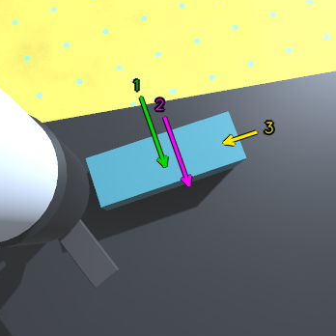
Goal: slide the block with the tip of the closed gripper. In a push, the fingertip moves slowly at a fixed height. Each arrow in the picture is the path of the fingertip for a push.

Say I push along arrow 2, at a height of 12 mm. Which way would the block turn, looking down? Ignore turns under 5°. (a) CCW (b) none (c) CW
c
